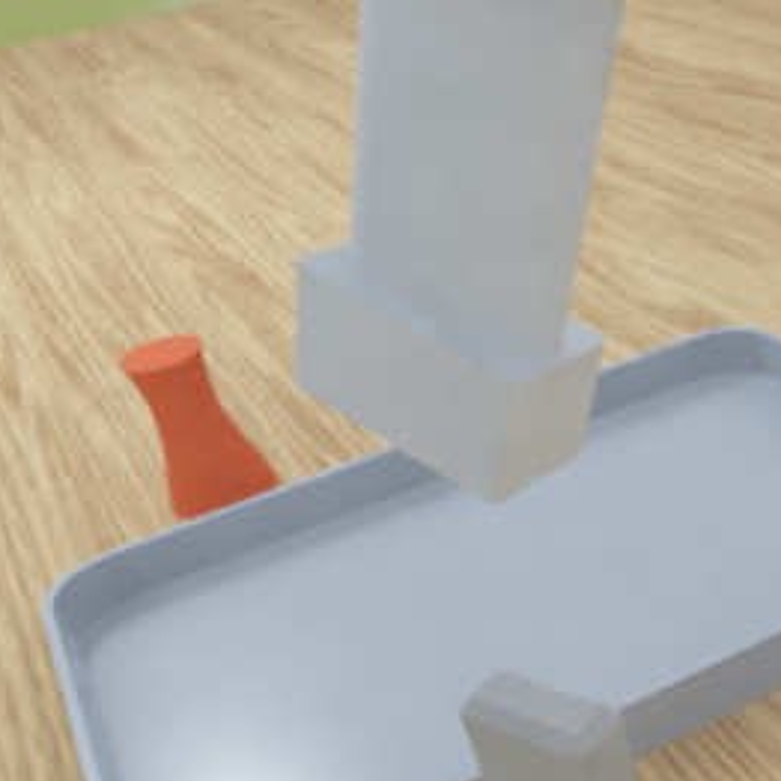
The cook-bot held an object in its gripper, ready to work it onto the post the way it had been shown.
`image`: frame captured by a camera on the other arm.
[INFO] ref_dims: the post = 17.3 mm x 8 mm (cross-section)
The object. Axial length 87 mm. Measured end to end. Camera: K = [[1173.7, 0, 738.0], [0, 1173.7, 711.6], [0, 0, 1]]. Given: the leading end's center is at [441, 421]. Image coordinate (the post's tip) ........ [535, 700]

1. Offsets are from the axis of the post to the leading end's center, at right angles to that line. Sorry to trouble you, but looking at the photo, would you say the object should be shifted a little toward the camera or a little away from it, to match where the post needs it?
toward

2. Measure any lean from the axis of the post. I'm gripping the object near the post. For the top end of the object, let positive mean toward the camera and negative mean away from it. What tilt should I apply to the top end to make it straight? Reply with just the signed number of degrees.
-9

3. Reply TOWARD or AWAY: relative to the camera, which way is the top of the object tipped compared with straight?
TOWARD

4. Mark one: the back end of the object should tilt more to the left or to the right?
left

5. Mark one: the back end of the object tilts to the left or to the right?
right

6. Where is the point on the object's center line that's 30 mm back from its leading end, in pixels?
[480, 64]

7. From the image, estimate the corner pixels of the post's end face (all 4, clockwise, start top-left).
[469, 696], [498, 669], [603, 705], [575, 735]

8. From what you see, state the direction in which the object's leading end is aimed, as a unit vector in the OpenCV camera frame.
[-0.26, 0.70, 0.67]

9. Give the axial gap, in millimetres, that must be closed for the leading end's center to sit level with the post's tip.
29.4 mm

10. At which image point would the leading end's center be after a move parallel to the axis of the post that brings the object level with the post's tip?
[518, 671]

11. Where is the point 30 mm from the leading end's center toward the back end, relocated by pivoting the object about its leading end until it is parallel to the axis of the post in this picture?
[325, 47]

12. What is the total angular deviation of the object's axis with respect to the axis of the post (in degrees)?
22°
